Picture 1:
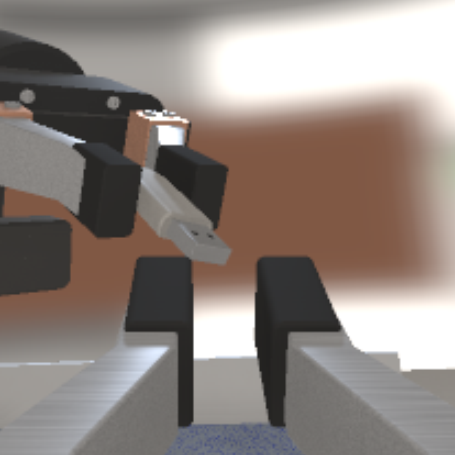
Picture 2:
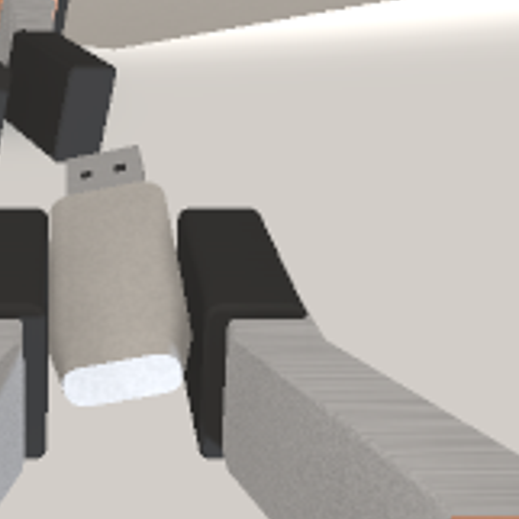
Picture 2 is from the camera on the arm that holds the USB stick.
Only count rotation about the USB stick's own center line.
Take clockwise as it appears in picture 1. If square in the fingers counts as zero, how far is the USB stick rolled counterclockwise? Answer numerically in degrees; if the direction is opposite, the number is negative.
-13.5
